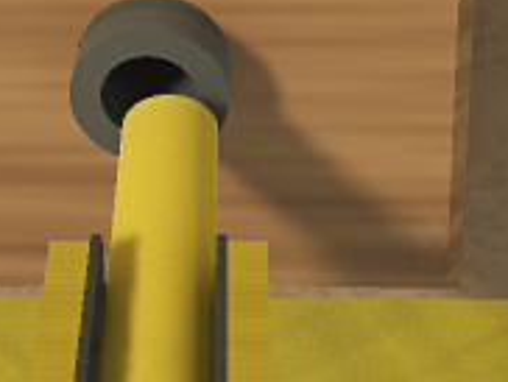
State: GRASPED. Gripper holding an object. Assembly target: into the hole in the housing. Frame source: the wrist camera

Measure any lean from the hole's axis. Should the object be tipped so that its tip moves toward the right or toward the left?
Its tip should move toward the right.
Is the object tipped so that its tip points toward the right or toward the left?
Its tip points toward the left.
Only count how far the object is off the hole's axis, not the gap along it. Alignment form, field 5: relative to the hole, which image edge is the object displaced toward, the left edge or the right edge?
Right edge
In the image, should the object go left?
Yes
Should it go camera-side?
Yes.
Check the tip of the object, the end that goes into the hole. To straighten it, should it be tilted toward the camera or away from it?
Away from it
